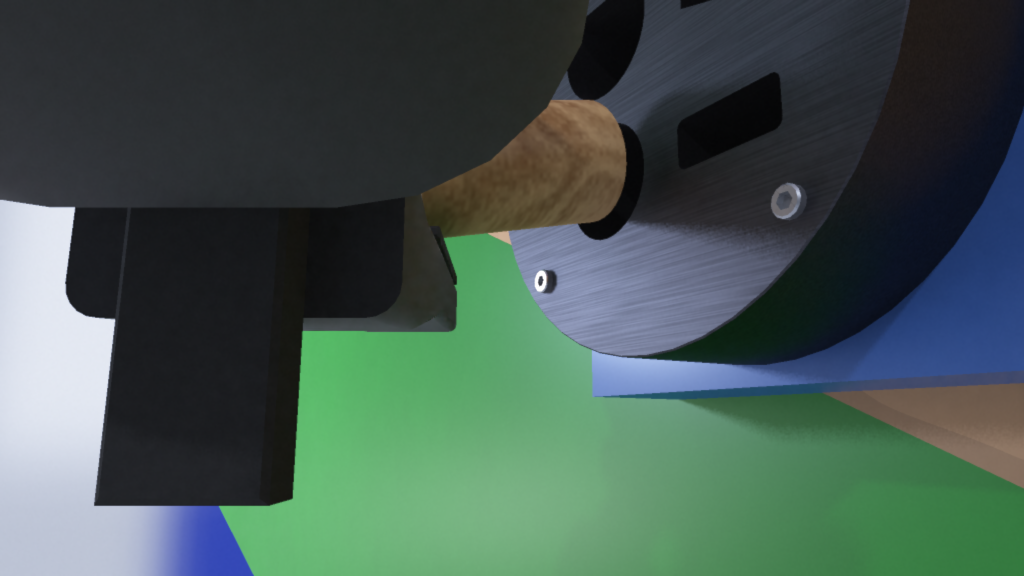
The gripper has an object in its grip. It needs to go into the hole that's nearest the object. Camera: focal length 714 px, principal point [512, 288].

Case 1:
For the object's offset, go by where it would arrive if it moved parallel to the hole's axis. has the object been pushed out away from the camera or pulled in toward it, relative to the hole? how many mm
pulled in toward the camera, 4 mm

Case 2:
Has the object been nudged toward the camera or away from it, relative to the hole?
Toward it

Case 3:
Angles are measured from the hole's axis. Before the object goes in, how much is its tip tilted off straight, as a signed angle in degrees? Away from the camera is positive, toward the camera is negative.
+6°

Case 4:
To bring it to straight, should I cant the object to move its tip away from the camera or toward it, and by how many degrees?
Tip toward the camera, 6°

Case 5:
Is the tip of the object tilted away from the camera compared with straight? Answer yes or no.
yes

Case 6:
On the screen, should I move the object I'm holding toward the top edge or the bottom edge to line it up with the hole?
bottom

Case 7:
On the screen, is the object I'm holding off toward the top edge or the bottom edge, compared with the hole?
top

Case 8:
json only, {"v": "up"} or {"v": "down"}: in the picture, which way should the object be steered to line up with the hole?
{"v": "down"}

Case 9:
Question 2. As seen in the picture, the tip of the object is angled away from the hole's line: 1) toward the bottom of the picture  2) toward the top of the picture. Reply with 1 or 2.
2
